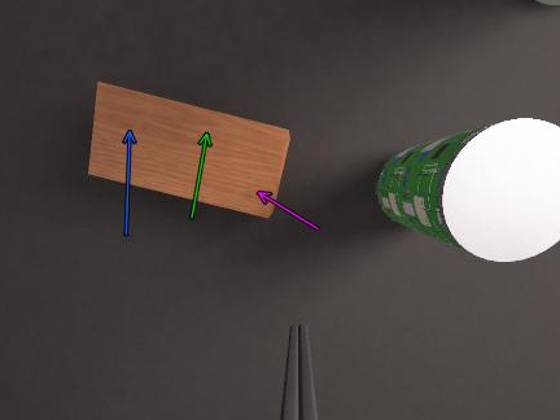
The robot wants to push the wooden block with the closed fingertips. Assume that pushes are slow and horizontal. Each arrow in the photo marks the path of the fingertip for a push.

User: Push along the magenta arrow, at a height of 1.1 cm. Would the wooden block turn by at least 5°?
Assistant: No.
